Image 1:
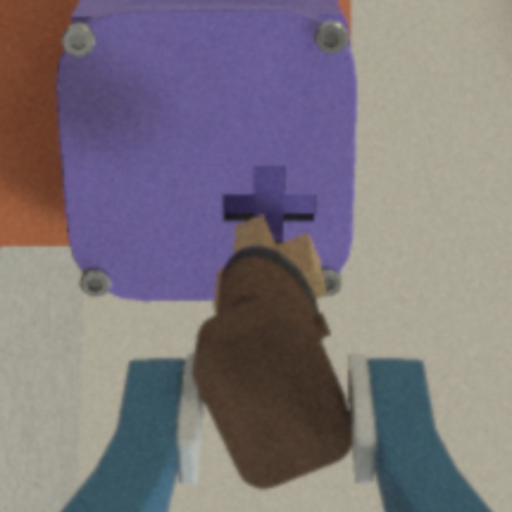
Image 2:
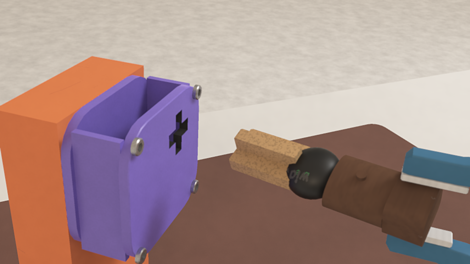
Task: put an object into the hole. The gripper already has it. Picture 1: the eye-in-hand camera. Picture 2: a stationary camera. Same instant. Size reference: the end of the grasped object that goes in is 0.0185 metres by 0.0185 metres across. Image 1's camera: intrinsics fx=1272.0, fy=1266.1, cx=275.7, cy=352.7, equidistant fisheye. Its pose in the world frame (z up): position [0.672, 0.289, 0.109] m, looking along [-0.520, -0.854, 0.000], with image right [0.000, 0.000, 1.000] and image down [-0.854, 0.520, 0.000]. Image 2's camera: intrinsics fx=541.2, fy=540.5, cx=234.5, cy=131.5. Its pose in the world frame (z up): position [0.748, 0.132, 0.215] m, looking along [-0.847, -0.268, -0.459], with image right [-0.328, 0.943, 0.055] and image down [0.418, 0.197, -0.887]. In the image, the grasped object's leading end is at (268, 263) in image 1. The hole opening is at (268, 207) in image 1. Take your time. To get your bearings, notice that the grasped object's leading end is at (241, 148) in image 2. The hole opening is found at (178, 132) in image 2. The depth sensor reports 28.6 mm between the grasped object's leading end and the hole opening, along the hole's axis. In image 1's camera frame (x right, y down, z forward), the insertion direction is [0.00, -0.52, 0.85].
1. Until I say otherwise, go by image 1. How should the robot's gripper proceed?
Swing the object's back end 13° farther from the camera, pivoting on its tip. Twist it 23° clockwise, as seen from its back end. Move the object 1.7 mm farther from the camera. Then push it straight in.
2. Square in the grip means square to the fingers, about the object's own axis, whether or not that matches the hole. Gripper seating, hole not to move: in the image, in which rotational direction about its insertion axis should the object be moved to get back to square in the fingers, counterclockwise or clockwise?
Clockwise
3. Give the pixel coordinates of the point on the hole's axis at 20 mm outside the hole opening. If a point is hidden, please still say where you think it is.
(268, 250)
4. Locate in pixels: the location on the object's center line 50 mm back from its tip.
(271, 342)
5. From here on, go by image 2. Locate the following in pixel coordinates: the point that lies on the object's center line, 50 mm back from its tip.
(356, 187)
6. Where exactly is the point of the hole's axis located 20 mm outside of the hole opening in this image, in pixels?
(222, 142)
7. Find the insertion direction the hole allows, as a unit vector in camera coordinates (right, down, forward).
[-0.94, -0.20, 0.27]
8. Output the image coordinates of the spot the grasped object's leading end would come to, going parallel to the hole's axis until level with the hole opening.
(177, 134)
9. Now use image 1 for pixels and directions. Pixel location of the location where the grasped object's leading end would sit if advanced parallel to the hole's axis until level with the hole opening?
(269, 200)
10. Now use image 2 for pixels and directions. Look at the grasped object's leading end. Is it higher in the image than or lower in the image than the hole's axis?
lower
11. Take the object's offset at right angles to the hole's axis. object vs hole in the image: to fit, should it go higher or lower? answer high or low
high
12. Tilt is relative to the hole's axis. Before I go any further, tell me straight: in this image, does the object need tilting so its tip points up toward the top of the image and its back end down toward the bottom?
No
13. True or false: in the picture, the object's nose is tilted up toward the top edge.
True
